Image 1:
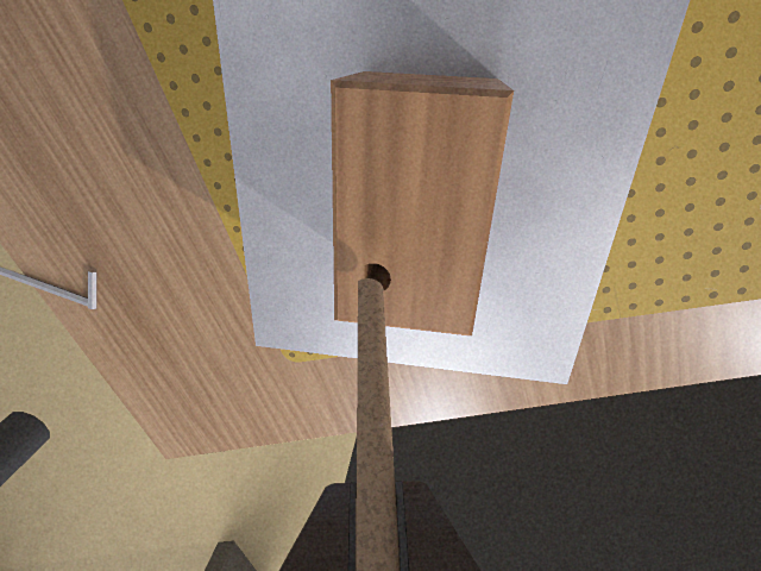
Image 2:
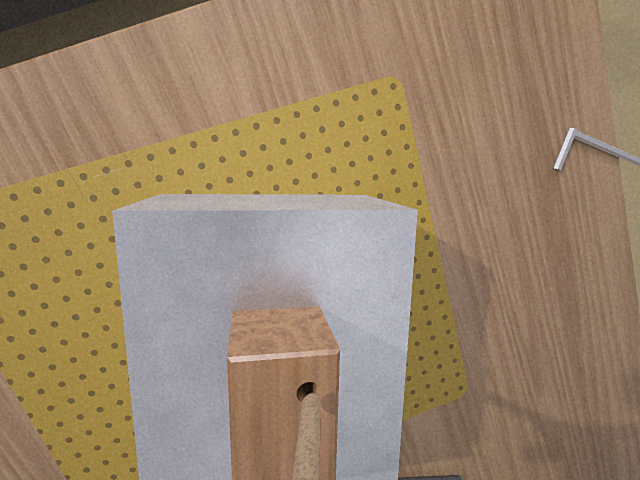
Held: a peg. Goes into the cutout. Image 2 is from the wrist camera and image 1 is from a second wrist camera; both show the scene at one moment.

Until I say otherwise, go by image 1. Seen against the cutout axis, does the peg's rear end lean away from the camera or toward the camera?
away
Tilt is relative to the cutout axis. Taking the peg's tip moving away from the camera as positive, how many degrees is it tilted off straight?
-9°
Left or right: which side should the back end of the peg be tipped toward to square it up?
Left
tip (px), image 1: (367, 290)
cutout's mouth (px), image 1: (374, 278)
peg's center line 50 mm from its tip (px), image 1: (370, 474)
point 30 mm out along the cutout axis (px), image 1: (352, 340)
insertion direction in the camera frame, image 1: [0.14, -0.48, 0.87]
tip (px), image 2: (313, 405)
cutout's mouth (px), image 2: (308, 392)
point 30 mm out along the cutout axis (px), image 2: (323, 452)
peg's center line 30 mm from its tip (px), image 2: (311, 452)
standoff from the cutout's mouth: 7.5 mm
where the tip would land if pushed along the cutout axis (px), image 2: (310, 392)
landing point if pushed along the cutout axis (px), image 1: (371, 278)
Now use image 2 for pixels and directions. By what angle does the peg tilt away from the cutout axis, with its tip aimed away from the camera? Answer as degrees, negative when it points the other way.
14
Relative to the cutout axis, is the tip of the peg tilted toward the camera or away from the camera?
away
